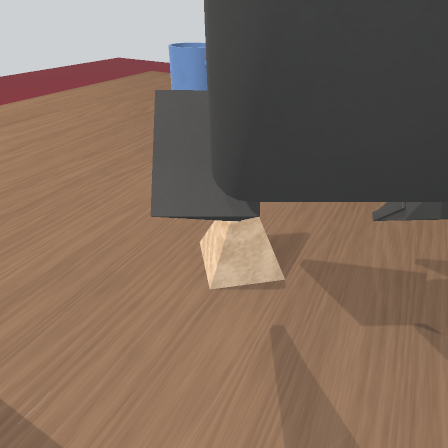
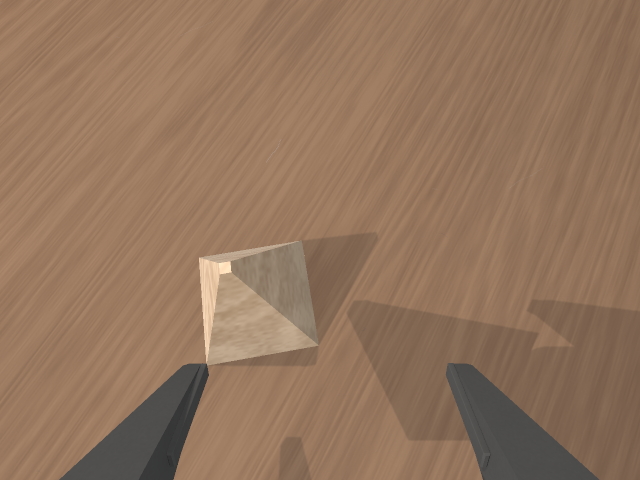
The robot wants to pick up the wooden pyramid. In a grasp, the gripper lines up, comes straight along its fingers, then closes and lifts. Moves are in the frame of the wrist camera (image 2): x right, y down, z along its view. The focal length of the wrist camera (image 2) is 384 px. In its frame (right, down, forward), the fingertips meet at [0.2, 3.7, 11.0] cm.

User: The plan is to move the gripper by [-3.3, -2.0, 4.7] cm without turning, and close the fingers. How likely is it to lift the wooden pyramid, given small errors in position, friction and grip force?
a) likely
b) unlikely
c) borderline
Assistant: a

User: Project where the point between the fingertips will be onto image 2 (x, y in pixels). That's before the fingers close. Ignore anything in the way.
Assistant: [244, 281]

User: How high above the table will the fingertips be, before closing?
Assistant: 1.5 cm

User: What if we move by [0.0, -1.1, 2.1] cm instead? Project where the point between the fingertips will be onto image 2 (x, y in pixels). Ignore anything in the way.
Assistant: [325, 316]

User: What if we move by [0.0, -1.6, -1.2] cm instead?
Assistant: [327, 320]

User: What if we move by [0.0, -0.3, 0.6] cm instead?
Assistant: [326, 352]
